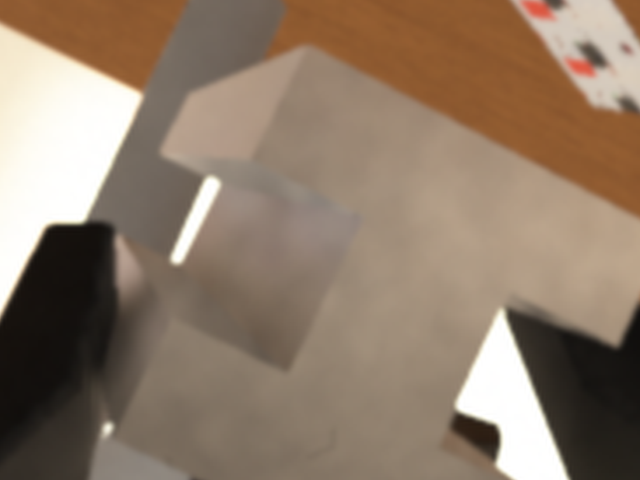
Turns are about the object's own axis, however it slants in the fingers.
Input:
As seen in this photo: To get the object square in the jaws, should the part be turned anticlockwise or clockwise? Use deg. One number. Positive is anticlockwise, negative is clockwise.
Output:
+27
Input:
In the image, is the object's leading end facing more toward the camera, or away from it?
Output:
away
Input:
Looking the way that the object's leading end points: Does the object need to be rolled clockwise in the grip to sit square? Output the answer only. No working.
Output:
no
